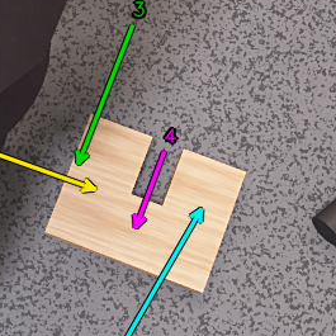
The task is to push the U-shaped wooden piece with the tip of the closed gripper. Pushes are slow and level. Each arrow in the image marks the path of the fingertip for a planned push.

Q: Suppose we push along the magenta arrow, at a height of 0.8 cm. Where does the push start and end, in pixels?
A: From (164, 152) to (135, 226)

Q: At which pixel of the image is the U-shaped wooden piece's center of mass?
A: (143, 207)

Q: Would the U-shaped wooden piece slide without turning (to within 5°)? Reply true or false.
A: true
